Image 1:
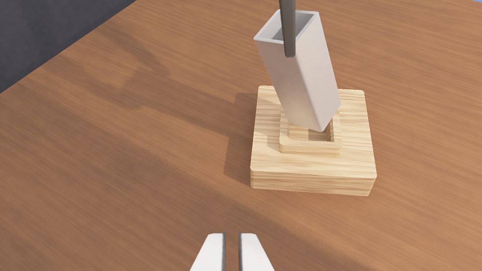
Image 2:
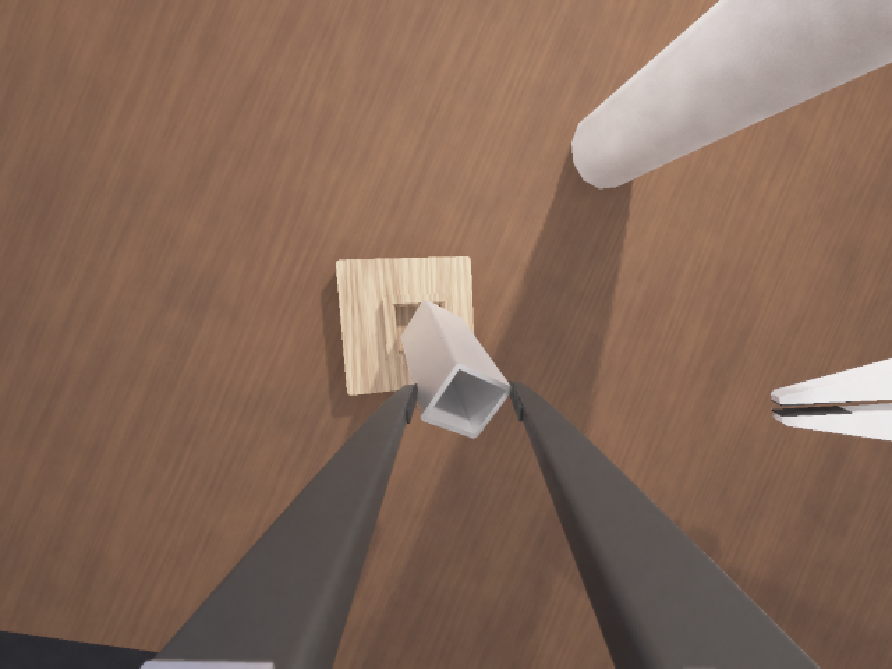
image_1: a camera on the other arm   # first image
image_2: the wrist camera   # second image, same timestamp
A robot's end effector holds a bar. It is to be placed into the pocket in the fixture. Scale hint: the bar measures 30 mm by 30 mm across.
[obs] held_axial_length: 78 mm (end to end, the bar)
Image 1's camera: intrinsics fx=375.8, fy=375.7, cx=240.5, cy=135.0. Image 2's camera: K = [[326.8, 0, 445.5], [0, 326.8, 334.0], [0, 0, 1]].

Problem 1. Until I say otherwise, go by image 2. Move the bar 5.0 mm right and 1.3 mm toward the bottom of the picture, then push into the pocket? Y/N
No. That move goes the wrong way. Swing the bar's tail end 19 degrees toward the top of the picture, pivoting on its tip. Roll it 31 degrees counterclockwise, as seen from its tail end. Shift the bar 5.0 mm left and 1.3 mm toward the bottom of the picture. Then slide it straight in.
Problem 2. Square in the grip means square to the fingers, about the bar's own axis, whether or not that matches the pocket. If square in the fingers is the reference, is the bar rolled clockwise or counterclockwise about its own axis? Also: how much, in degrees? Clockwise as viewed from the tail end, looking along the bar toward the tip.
clockwise, 35 degrees
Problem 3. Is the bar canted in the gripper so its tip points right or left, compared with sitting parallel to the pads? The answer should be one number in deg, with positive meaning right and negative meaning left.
-15
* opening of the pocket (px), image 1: (310, 123)
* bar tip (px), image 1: (314, 112)
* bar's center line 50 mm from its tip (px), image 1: (297, 61)
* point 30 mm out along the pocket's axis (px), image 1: (314, 95)
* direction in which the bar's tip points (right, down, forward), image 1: [0.36, 0.62, 0.70]
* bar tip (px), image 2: (432, 328)
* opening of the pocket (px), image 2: (420, 328)
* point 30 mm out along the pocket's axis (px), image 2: (427, 332)
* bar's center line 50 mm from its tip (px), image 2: (451, 369)
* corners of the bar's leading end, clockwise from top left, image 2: (424, 298), (464, 319), (439, 356), (399, 338)
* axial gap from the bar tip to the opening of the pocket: 18.0 mm
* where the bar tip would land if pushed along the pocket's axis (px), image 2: (427, 326)
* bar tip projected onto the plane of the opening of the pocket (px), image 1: (311, 128)
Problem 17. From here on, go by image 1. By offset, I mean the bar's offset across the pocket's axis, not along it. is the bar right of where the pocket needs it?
yes
